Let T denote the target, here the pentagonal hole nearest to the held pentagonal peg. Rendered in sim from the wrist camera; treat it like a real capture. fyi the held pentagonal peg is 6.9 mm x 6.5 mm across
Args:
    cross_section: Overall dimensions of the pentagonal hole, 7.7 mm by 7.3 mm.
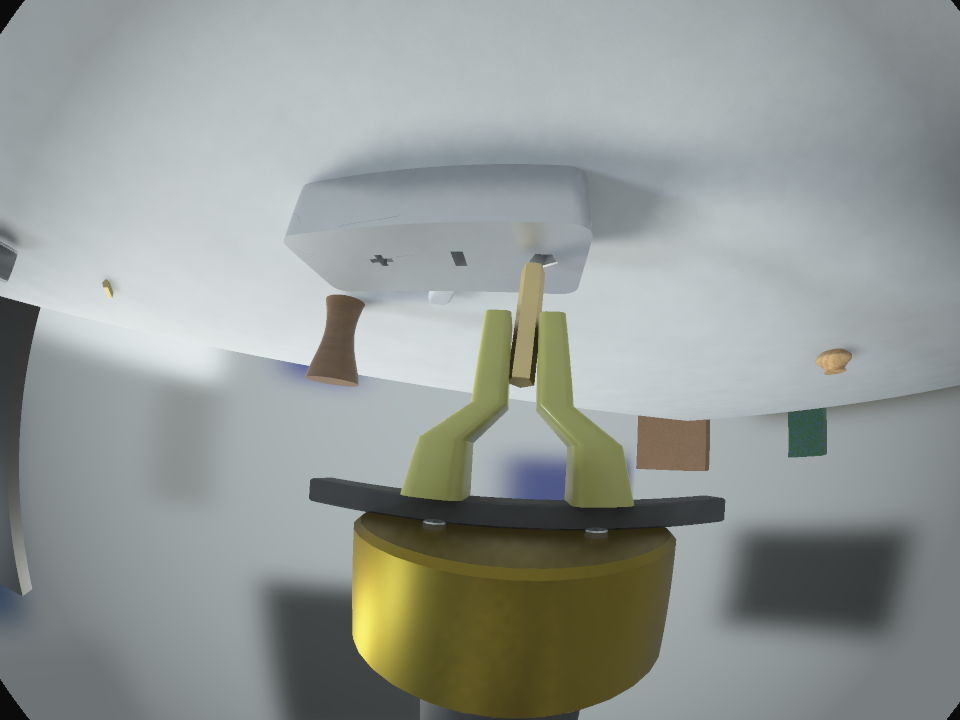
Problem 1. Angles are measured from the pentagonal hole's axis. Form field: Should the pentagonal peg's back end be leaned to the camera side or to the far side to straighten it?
The back end should be leaned 13° to the far side.

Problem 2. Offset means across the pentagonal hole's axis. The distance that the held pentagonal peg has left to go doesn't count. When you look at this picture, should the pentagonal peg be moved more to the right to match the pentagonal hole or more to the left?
right

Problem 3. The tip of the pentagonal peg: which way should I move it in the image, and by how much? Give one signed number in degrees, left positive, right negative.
3°

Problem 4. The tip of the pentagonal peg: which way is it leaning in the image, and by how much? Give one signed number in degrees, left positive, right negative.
-3°

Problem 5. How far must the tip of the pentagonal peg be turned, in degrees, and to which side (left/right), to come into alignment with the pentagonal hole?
3 degrees, left
